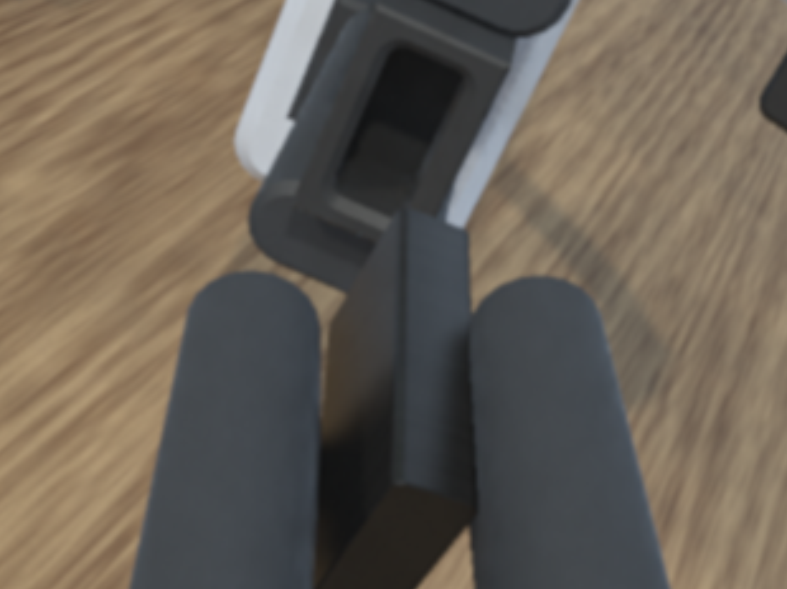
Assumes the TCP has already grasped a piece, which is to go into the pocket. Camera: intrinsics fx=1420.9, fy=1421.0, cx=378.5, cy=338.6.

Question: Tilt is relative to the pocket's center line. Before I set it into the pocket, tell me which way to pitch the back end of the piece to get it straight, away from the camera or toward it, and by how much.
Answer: Toward the camera by 10°
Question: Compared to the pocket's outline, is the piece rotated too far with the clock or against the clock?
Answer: with
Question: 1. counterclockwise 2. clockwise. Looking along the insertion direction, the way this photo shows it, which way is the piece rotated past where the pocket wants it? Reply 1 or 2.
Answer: 2
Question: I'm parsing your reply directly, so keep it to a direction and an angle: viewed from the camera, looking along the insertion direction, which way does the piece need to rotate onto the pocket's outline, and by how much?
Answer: counterclockwise 3°
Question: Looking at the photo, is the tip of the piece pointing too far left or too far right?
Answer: It's pointing too far left.
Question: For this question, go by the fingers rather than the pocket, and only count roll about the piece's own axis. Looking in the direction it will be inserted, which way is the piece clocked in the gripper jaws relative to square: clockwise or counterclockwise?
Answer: Clockwise
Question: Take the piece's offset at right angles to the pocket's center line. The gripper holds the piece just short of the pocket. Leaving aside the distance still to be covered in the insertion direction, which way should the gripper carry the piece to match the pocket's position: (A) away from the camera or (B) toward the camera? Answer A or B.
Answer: B
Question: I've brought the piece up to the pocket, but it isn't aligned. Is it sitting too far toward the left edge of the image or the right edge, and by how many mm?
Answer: The right edge, 4 mm
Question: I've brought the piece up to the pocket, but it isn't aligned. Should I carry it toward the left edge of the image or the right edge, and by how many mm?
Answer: The left edge, 4 mm
